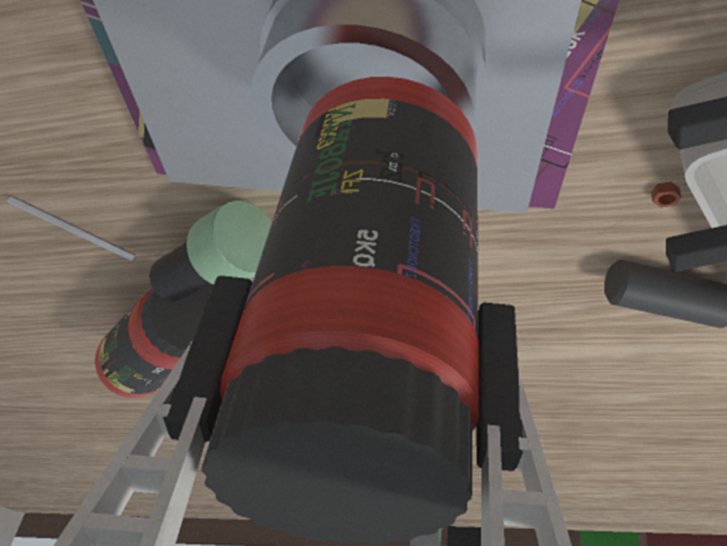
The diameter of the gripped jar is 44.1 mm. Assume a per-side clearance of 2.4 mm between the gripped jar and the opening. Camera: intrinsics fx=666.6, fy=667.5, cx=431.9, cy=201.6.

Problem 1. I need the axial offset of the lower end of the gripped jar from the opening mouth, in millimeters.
12

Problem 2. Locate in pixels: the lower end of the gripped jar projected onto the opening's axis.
(356, 150)

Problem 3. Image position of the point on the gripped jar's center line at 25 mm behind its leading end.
(379, 215)

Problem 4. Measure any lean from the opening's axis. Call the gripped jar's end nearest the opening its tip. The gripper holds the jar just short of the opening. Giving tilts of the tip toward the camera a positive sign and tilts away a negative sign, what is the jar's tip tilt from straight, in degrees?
-10°

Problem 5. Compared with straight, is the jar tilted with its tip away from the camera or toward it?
It's tilted with its tip away from the camera.

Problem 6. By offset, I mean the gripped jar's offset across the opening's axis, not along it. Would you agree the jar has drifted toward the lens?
Yes

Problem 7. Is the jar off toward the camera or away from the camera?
toward the camera

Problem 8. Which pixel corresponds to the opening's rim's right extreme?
(452, 133)

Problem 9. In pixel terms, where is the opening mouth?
(363, 116)

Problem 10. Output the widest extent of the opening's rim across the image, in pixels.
185

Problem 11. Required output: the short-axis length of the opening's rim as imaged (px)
129

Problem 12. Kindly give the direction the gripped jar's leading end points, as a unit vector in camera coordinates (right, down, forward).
[0.05, -0.67, 0.74]

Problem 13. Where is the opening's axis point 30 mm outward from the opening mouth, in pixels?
(345, 205)

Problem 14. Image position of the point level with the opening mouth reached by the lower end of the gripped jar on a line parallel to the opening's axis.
(395, 113)

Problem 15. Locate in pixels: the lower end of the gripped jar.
(390, 147)

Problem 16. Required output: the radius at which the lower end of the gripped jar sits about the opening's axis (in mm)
9
